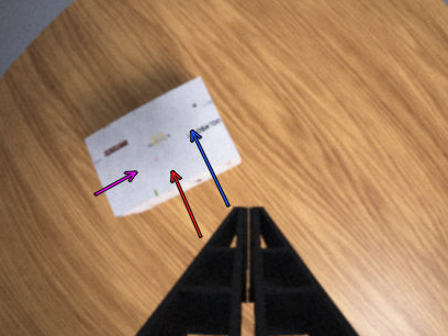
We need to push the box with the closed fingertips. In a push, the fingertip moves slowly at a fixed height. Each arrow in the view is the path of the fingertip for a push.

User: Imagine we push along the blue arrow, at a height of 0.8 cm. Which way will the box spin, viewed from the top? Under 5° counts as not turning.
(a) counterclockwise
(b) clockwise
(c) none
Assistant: a
